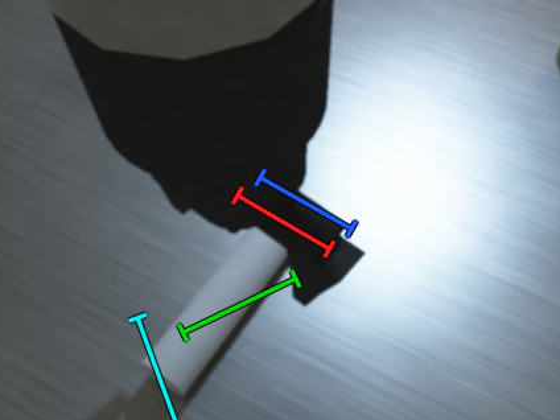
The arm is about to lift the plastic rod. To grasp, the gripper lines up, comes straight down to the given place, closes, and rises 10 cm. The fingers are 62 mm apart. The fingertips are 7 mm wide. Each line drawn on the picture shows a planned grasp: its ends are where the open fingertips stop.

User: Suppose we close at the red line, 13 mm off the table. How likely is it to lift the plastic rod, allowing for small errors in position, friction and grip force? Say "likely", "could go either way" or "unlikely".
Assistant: likely
